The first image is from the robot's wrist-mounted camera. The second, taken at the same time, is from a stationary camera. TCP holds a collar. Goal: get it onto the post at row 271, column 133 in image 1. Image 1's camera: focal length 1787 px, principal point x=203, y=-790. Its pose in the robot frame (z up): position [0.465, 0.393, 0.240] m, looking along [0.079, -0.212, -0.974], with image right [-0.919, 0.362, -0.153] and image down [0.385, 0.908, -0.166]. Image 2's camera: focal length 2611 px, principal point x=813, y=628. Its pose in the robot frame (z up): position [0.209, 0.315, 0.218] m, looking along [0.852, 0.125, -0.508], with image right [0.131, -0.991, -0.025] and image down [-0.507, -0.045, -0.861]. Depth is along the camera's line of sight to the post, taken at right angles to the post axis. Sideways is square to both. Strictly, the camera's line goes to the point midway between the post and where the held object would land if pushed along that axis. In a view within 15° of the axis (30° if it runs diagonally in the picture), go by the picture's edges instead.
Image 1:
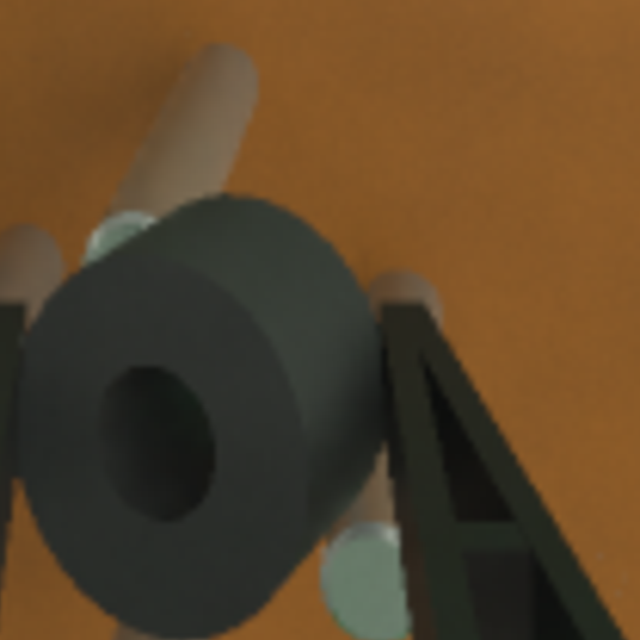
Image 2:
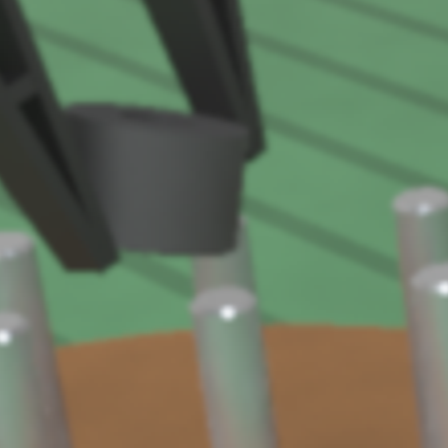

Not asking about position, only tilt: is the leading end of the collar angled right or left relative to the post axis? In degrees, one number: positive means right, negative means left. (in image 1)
+17
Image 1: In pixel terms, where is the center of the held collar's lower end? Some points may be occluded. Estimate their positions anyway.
x=248, y=361
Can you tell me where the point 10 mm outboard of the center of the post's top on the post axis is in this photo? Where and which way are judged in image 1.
x=108, y=324
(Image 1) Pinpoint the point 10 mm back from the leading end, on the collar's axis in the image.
x=188, y=413
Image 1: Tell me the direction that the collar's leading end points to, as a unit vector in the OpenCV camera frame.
[0.44, 0.20, 0.87]
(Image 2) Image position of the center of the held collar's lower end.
x=145, y=238
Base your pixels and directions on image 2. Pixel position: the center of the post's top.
x=222, y=298
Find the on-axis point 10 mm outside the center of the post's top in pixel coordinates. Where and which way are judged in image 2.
x=211, y=227
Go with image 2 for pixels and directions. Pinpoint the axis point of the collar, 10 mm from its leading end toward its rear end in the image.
x=153, y=159
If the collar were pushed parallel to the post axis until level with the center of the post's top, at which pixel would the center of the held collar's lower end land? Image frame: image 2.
x=160, y=328
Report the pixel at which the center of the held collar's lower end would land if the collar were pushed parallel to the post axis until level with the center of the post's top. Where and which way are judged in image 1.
x=267, y=291
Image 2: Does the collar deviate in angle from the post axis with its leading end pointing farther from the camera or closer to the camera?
Closer
